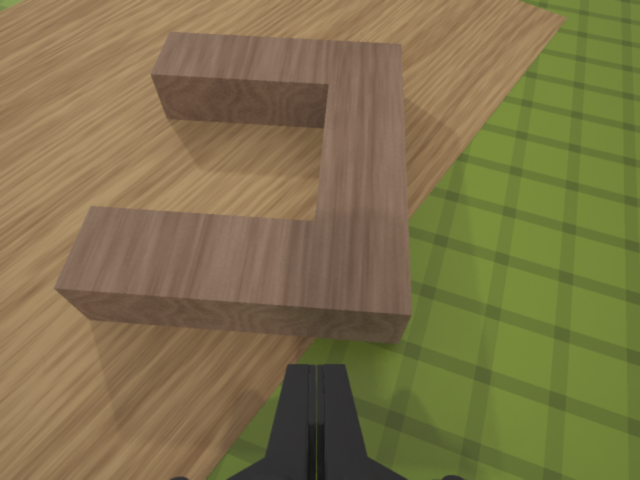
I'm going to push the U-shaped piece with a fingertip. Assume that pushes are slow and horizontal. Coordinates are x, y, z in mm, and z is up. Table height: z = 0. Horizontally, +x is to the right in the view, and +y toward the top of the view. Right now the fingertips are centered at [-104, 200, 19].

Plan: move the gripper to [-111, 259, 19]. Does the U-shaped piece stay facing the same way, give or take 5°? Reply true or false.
true

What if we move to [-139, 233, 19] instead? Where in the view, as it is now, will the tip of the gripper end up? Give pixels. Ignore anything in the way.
[201, 279]

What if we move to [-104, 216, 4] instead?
[317, 353]
